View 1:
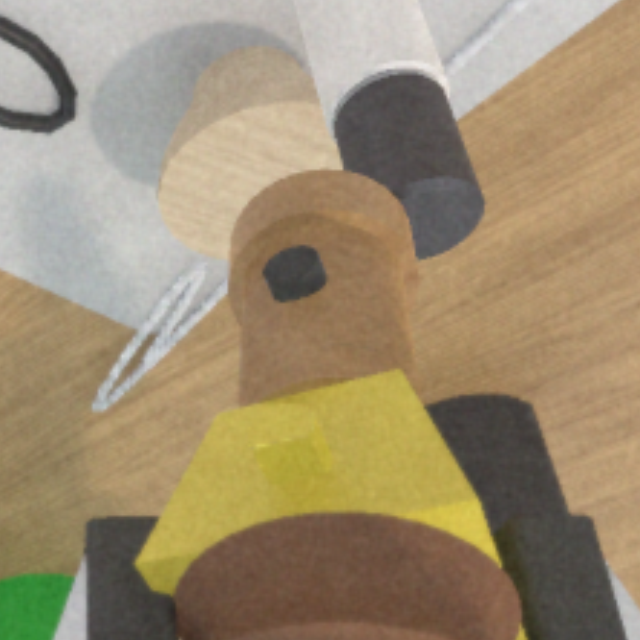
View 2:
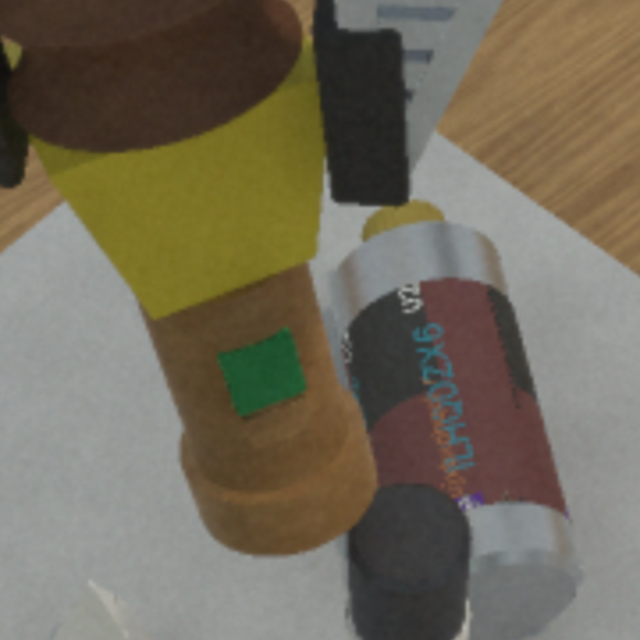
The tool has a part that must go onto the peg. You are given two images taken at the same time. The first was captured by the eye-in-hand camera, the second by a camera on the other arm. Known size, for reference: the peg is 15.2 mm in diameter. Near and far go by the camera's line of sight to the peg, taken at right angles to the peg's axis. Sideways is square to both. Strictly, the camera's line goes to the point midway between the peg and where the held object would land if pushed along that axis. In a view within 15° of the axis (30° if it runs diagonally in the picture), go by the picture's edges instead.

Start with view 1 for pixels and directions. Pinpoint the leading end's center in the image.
(319, 245)

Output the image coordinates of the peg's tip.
(424, 227)

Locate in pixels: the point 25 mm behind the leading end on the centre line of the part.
(326, 381)

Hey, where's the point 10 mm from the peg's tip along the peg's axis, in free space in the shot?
(443, 288)

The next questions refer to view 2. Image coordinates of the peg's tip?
(409, 532)

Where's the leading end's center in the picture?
(287, 491)

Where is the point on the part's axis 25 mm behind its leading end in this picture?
(235, 323)

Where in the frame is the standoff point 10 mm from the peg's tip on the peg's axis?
(410, 489)

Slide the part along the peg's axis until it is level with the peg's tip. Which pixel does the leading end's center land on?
(290, 509)

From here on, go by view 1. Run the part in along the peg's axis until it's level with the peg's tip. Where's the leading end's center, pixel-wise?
(312, 220)

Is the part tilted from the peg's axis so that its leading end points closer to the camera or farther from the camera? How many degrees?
17 degrees farther

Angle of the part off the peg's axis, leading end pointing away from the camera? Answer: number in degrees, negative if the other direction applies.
17

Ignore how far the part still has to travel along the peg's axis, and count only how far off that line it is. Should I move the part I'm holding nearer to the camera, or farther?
I should move it farther.

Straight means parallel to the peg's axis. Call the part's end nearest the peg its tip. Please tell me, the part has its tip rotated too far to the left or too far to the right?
Too far to the right.

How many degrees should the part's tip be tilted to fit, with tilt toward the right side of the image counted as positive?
-4°

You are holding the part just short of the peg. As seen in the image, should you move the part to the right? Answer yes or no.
Yes

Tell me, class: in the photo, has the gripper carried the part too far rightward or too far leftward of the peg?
It has carried it too far leftward.

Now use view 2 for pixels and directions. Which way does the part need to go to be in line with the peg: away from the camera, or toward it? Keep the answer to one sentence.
It needs to go toward the camera.

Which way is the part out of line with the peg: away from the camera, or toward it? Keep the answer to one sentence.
It is out of line away from the camera.
